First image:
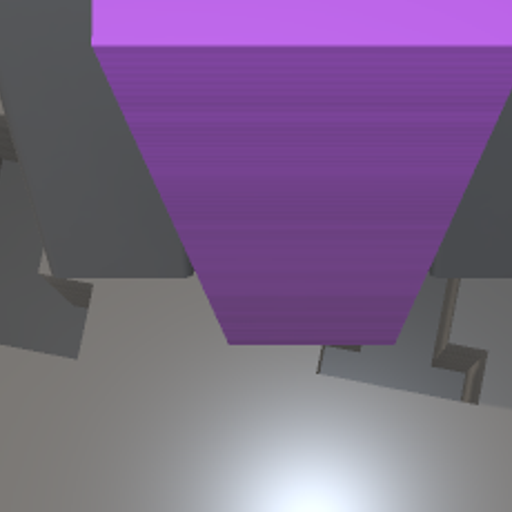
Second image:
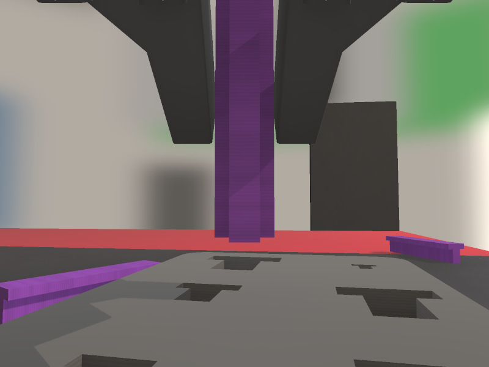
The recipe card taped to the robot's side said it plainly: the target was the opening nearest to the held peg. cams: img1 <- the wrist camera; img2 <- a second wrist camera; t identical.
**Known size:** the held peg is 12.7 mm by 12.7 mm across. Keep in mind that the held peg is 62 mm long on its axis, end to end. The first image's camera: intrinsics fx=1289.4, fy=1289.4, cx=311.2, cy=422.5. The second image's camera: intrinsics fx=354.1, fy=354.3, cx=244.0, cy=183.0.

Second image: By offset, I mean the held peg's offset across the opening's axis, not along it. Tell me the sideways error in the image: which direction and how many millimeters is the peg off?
Right, 9 mm

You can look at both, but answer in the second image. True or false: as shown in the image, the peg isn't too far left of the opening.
True

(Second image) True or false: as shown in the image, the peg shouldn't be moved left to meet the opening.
False

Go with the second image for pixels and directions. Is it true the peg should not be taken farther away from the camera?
No

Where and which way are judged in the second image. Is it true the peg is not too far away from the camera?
Yes
